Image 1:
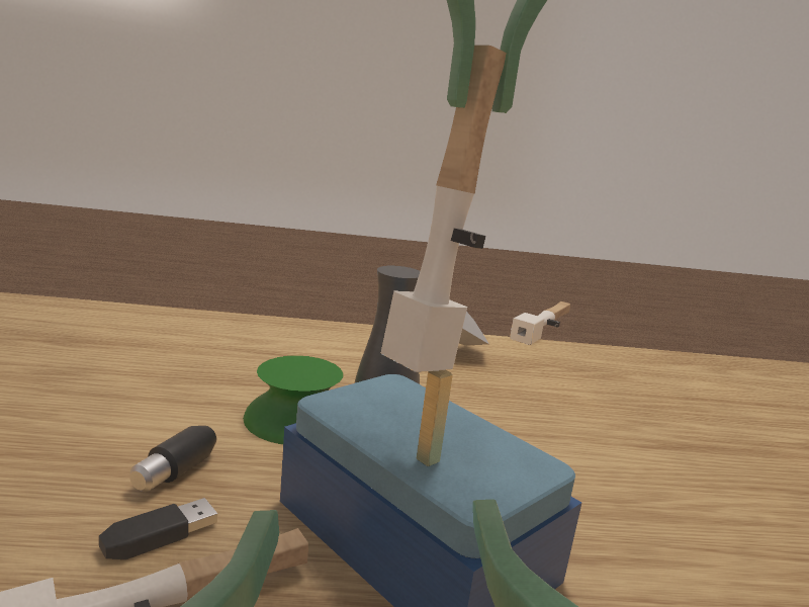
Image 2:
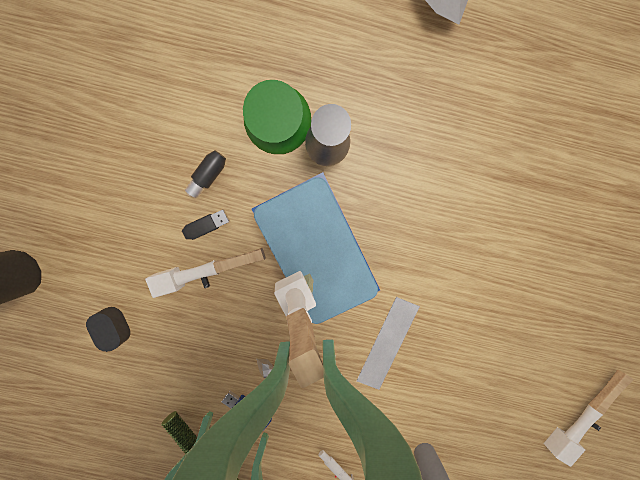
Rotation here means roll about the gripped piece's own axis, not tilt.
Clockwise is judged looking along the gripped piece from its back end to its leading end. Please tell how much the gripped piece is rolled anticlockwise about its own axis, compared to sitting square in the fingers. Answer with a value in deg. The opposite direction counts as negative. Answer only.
+22
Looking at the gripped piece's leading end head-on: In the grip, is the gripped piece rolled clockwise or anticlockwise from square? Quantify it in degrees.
22° clockwise
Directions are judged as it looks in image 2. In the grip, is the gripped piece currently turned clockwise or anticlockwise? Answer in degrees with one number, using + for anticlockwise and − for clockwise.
+22
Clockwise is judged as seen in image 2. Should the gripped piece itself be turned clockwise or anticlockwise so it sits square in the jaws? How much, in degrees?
22° clockwise
